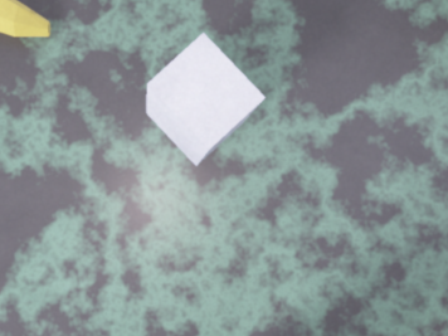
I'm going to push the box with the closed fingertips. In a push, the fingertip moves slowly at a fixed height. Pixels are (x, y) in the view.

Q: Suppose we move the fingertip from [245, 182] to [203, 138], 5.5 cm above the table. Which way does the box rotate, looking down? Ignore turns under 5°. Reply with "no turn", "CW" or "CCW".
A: CW
